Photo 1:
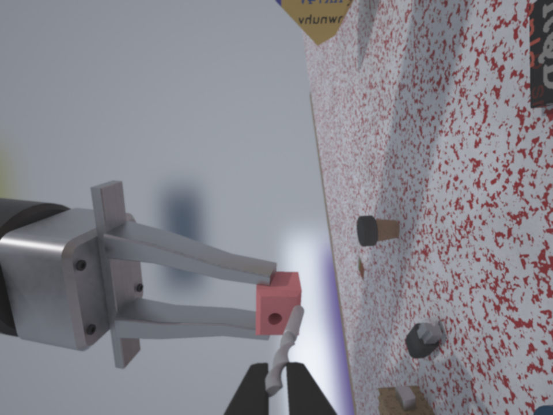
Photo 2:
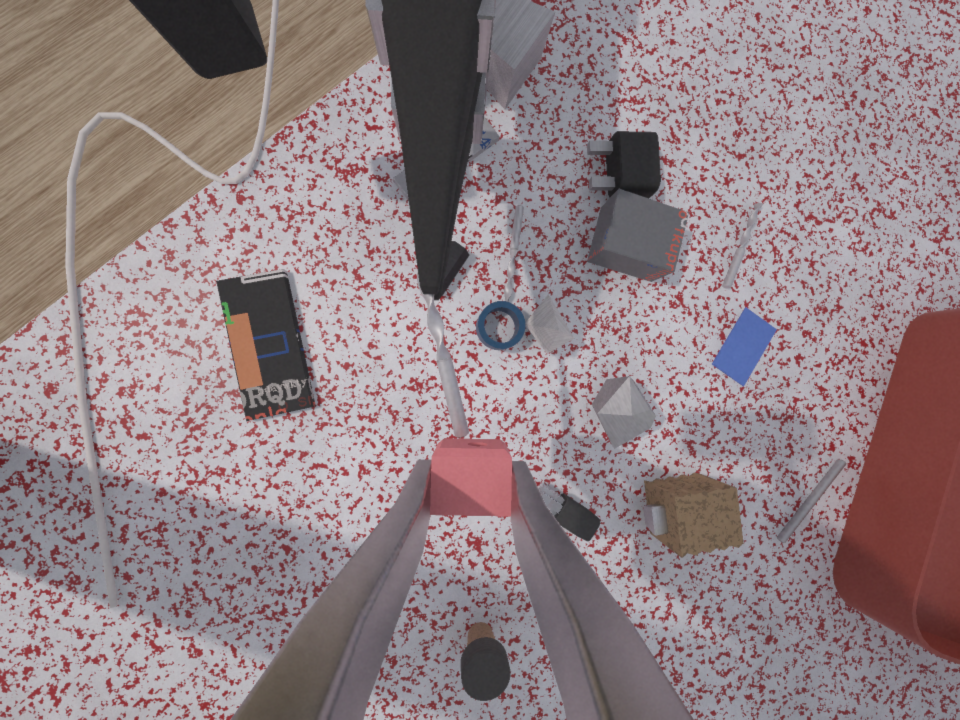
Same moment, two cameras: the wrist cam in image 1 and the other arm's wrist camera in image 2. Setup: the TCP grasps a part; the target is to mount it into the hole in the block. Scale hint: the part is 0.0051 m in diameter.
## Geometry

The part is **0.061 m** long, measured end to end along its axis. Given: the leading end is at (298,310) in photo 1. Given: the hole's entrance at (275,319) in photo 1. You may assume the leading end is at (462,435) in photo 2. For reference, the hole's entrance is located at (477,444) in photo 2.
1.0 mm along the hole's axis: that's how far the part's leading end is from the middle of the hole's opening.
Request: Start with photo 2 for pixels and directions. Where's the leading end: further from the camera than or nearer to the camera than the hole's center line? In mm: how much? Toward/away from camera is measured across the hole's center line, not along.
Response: 10.1 mm further
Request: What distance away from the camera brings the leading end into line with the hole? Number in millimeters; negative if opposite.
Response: -10.1
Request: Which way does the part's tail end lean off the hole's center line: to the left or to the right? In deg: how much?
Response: 14° left
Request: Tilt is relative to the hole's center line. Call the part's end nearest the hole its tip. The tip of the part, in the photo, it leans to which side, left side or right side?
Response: right
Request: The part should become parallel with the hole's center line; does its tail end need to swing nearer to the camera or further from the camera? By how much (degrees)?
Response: 13° further
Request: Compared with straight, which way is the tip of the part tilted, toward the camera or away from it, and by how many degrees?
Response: Away from the camera, 13°
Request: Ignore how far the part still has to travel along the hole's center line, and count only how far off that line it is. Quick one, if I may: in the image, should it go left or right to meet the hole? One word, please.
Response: right
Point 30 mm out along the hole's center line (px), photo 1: (277,370)
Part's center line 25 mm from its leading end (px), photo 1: (290,334)
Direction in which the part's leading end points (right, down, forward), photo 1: [0.19, -0.05, 0.98]
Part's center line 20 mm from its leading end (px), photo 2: (448,379)
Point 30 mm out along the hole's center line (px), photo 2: (479,348)
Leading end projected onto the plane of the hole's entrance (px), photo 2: (462,438)
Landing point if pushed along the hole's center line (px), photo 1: (298,309)
